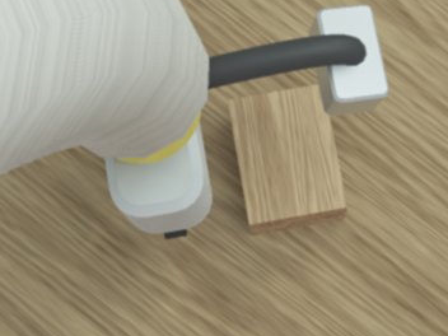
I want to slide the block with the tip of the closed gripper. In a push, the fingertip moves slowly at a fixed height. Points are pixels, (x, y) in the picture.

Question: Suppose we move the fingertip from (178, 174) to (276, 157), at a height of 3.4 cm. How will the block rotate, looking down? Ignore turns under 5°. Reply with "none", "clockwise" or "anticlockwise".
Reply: none

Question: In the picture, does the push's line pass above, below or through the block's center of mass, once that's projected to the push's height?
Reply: Through it

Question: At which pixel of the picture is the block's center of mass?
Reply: (287, 160)

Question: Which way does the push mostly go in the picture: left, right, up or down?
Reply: right
